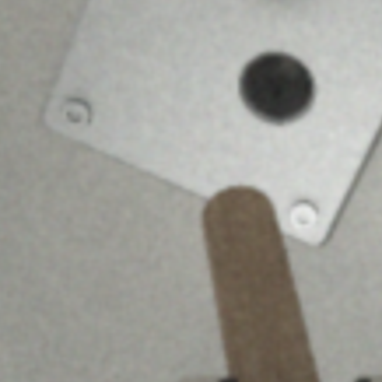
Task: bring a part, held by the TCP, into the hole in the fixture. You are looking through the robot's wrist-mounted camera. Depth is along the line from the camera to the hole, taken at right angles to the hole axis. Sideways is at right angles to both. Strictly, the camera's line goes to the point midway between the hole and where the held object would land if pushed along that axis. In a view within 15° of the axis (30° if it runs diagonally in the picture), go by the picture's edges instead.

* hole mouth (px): [277, 88]
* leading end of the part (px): [239, 218]
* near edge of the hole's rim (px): [288, 58]
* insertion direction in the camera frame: [0.00, -0.47, 0.88]
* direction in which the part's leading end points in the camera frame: [-0.24, -0.52, 0.82]
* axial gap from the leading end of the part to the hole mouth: 39.8 mm
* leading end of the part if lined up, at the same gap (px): [237, 195]
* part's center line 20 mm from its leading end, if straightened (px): [214, 288]
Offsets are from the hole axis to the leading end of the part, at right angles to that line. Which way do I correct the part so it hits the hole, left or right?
left
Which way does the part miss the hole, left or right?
right
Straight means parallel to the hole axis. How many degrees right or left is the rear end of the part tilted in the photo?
15° right.
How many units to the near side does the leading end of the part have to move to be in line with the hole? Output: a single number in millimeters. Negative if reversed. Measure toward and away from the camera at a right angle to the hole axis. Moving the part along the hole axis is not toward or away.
+3.1
